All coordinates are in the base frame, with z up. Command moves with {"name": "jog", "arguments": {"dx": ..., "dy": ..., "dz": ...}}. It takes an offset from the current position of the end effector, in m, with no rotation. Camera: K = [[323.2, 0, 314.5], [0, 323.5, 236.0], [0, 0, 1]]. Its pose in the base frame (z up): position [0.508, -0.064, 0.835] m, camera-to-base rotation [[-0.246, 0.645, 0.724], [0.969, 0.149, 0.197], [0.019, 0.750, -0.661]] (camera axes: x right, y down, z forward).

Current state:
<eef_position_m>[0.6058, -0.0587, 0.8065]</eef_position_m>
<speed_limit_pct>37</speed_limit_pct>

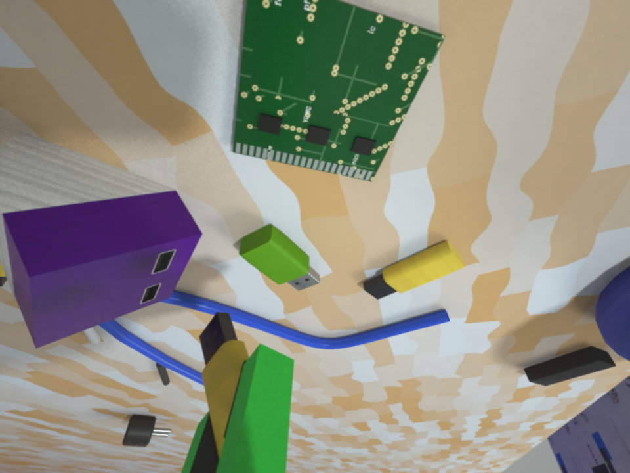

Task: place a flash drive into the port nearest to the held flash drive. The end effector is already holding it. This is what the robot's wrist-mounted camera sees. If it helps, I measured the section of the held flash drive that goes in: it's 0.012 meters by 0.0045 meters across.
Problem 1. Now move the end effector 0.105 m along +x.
{"name": "jog", "arguments": {"dx": 0.1050, "dy": 0.0000, "dz": 0.0000}}

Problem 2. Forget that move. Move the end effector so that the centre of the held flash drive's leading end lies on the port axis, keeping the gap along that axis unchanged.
{"name": "jog", "arguments": {"dx": -0.0004, "dy": -0.0032, "dz": 0.0026}}
